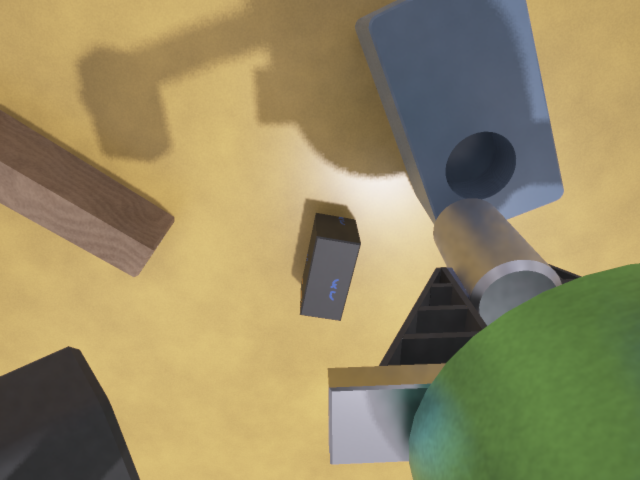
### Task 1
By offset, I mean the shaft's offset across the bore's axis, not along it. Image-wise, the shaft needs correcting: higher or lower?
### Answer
Higher
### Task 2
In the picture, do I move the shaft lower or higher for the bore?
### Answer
Move it higher in the picture.
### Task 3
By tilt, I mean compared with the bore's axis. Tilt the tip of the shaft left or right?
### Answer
Left
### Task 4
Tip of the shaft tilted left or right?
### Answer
Right
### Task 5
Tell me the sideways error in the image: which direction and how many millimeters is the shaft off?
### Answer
Left, 6.1 mm
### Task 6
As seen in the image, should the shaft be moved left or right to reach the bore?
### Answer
Right
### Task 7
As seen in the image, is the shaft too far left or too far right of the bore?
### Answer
Too far left
